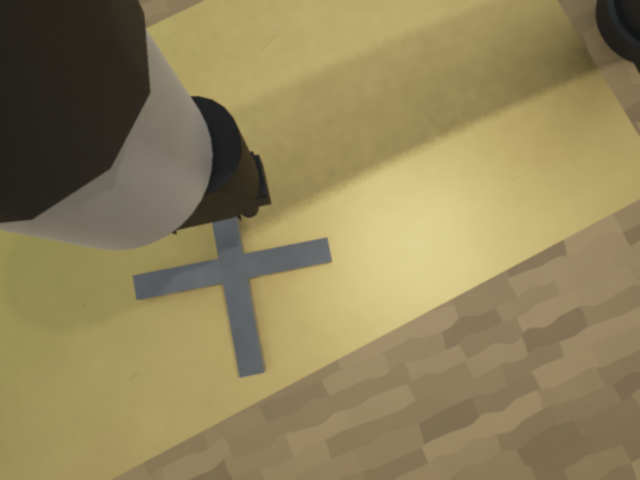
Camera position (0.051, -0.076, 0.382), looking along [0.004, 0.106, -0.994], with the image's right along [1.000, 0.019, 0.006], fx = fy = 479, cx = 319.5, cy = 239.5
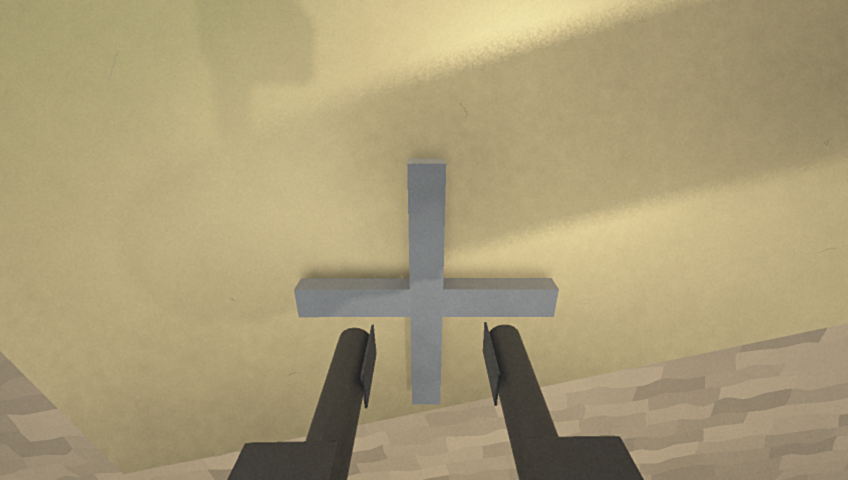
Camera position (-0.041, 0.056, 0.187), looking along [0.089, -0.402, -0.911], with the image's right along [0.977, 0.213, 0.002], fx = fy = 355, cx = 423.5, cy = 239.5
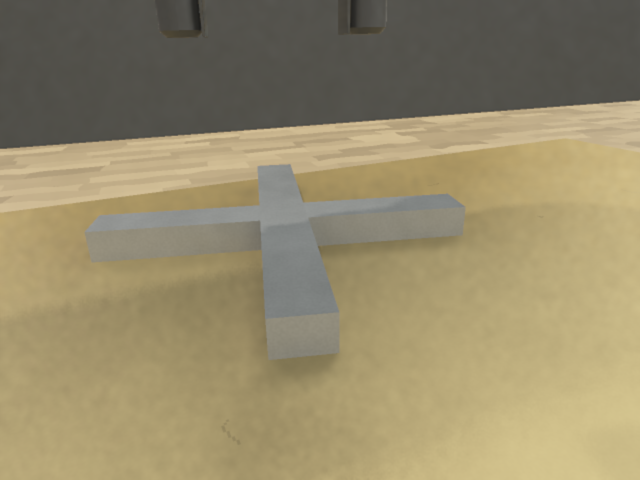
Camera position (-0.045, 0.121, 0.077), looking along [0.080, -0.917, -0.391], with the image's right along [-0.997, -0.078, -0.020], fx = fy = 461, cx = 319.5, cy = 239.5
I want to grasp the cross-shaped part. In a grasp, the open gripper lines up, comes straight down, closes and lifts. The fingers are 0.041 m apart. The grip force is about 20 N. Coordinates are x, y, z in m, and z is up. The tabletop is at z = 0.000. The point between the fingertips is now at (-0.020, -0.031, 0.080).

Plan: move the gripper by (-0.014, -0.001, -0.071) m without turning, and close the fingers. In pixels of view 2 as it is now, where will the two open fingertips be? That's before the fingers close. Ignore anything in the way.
(365, 252) and (438, 250)

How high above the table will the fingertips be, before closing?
0.008 m

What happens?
A finger hits the cross-shaped part on the way in.
